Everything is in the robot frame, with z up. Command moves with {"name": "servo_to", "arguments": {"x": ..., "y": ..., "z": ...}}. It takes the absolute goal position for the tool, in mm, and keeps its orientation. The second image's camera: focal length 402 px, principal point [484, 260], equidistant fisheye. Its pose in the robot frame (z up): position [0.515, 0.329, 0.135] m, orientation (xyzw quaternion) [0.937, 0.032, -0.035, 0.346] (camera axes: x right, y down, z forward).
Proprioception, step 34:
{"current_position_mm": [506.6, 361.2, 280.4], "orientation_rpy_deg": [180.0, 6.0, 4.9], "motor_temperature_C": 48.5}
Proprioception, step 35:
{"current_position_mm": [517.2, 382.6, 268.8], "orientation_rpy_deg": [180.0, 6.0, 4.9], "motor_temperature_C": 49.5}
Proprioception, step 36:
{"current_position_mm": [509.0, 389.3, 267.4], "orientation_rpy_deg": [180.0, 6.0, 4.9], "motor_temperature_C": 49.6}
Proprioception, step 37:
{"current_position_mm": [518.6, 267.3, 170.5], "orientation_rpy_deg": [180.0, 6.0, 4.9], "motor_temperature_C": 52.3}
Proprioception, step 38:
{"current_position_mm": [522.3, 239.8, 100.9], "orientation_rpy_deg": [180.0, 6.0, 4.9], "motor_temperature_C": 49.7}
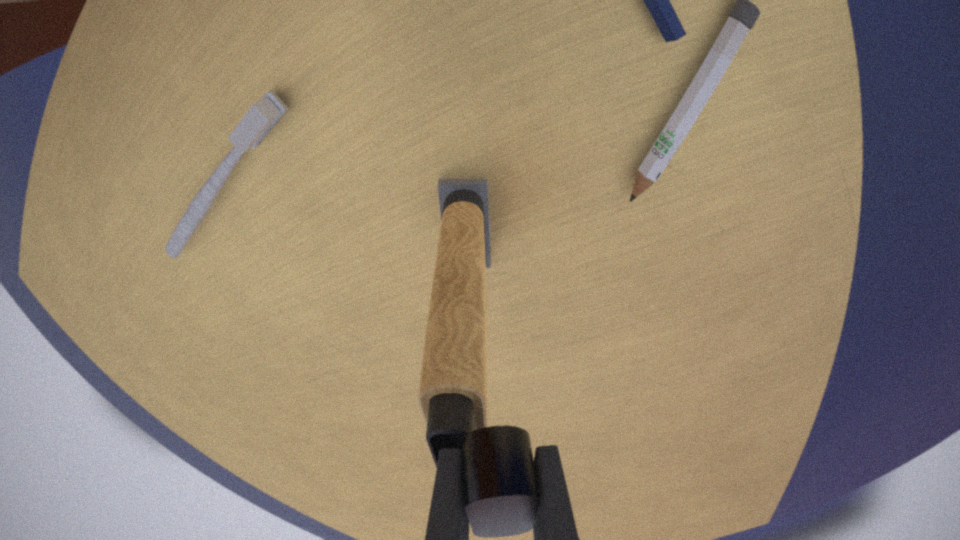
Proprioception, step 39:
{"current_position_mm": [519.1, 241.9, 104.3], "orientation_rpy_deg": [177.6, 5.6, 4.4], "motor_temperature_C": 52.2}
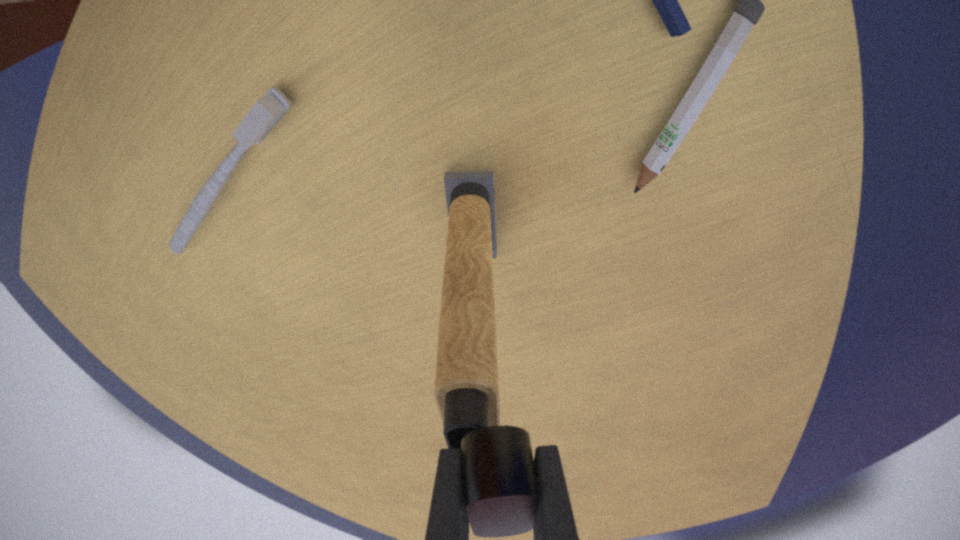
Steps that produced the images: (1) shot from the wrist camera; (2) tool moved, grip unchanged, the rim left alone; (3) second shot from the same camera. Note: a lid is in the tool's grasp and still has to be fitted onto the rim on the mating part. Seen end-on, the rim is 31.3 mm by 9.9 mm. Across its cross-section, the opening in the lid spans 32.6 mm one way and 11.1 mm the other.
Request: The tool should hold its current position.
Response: {"name": "servo_to", "arguments": {"x": 519.1, "y": 241.9, "z": 104.3}}
